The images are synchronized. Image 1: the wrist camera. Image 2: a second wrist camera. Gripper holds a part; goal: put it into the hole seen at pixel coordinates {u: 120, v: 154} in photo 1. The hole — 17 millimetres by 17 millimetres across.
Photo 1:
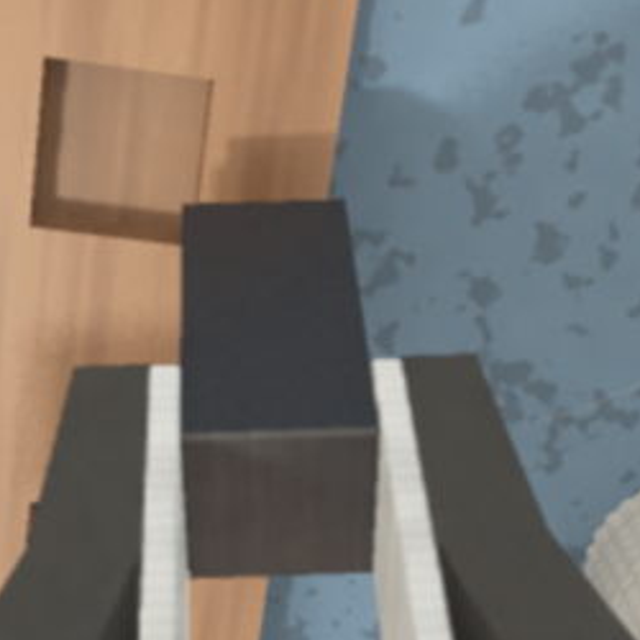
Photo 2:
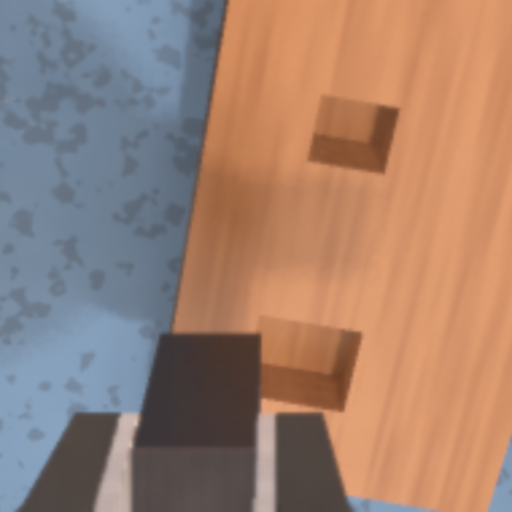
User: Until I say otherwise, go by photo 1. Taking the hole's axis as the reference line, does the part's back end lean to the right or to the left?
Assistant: Left

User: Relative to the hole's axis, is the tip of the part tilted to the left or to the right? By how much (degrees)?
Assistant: Right, 2°

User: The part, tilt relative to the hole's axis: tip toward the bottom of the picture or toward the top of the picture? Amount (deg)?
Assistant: Up, 20°

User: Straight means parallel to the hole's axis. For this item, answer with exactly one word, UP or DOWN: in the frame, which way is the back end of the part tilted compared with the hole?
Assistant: DOWN

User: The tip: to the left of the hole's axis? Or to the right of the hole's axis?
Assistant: Right

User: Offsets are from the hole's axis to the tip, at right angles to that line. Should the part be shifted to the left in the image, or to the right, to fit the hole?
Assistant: It should be shifted to the left.

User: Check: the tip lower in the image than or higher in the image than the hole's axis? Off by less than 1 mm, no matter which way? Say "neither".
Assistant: Lower

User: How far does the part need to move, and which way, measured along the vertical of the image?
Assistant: 9.0 mm toward the top

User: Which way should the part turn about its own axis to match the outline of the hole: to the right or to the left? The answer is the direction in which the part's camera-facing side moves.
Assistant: Right

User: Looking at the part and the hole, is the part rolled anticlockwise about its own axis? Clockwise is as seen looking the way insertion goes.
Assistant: Yes
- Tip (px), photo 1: (264, 269)
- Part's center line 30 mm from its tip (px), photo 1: (278, 471)
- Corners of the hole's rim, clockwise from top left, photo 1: (43, 56), (214, 79), (193, 247), (28, 227)
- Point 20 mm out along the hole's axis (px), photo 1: (117, 185)
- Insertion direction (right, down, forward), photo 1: [-0.08, -0.36, 0.93]
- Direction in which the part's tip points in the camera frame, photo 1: [-0.04, -0.66, 0.75]
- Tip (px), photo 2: (210, 382)
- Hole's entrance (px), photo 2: (302, 364)
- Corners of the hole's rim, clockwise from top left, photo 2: (259, 314), (363, 332), (343, 412), (242, 395)
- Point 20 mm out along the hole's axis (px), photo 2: (298, 466)
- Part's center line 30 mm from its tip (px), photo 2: (196, 491)
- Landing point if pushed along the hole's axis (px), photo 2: (220, 315)
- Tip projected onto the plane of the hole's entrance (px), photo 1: (253, 241)

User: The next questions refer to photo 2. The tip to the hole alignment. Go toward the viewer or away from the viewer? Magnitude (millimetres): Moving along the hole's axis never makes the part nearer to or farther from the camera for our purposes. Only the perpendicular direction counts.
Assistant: Away, 8.3 mm
